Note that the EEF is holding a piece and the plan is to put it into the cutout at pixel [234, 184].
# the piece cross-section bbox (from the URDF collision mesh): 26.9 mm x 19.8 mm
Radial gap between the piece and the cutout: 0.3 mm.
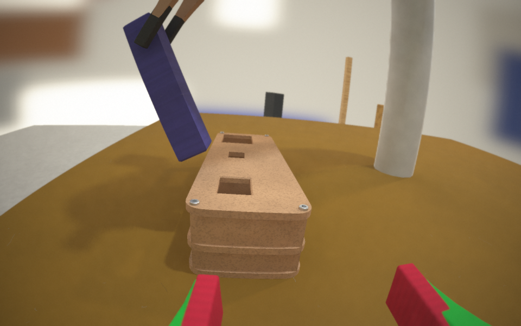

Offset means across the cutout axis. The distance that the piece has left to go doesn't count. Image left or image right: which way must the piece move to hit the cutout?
Image right

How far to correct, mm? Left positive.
-25.1 mm

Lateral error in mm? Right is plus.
-25.1 mm

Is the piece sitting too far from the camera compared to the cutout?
Yes

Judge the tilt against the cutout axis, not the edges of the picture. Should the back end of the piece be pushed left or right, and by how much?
Right, 27°
